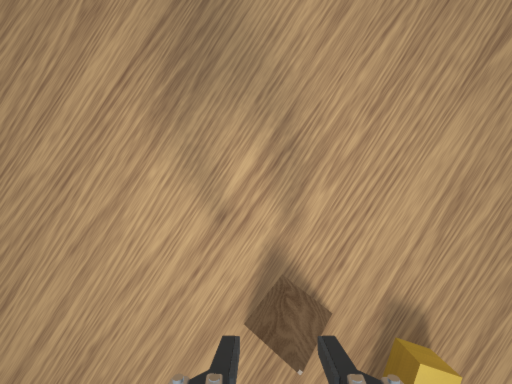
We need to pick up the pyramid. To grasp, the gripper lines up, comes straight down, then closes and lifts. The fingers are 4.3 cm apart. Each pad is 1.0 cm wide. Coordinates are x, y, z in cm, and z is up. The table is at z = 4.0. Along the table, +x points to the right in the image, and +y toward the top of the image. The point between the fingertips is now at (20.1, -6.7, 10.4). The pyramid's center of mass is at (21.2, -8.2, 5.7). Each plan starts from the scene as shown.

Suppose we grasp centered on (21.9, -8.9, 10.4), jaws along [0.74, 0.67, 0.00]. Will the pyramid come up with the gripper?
No.

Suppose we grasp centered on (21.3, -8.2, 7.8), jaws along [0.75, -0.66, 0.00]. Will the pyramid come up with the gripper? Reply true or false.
true

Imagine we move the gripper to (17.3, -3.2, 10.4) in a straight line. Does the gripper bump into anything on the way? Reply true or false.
false
